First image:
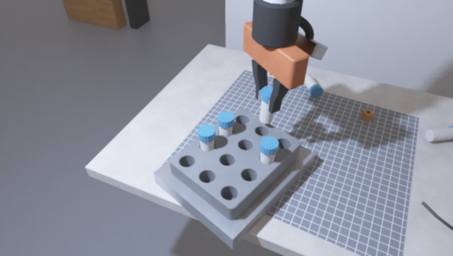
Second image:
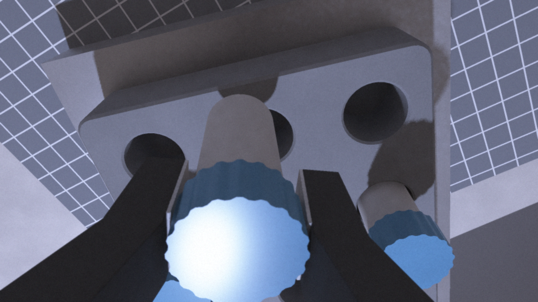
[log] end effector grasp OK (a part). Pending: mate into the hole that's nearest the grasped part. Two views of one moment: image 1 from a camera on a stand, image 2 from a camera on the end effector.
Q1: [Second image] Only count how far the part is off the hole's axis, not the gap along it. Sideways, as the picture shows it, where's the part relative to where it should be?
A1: Too far left
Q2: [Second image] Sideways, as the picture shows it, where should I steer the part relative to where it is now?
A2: Further right
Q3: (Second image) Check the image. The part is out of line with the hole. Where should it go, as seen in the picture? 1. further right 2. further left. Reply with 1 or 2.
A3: 1
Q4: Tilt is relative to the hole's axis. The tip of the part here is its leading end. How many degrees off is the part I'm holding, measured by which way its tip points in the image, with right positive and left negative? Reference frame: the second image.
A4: -2.7°
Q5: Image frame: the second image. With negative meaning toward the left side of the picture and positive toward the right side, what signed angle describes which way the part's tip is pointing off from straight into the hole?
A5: -2.7°
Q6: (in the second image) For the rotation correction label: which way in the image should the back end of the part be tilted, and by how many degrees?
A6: Left, 2.7°
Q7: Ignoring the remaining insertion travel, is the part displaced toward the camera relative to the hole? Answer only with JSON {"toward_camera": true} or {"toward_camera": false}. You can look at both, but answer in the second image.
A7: {"toward_camera": true}
